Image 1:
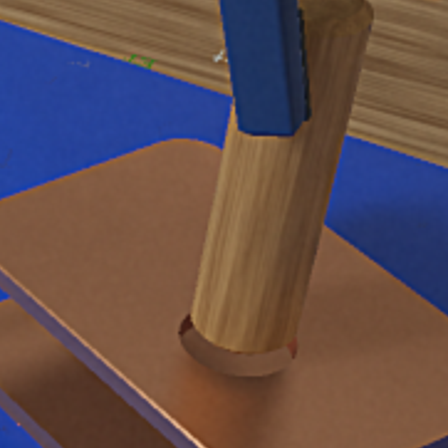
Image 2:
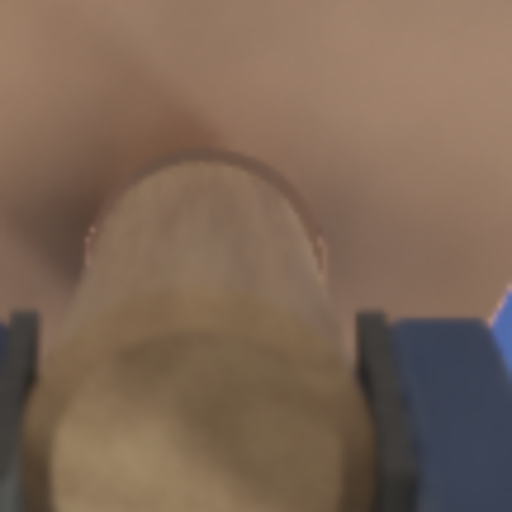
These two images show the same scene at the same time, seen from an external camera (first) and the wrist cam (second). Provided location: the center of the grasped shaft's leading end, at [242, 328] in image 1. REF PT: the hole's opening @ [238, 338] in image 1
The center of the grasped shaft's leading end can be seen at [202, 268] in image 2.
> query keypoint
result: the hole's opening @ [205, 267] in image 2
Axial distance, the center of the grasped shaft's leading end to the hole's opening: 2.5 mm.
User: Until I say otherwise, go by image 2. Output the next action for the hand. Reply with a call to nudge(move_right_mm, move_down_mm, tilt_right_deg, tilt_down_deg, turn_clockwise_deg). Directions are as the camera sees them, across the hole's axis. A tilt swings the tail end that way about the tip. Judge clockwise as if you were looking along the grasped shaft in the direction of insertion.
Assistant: nudge(0.2, 0.3, 0, 0, 0)
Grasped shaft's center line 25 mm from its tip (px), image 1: [266, 217]
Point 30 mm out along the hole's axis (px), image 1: [266, 206]
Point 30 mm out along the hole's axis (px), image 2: [206, 331]
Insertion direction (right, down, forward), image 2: [0.00, -0.05, 1.00]
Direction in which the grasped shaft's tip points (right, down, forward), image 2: [0.01, -0.05, 1.00]
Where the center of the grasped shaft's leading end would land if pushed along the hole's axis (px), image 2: [202, 263]
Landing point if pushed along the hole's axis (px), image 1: [240, 338]
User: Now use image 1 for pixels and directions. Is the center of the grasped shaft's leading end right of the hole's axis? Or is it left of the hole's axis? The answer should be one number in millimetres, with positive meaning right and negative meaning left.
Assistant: +0.4
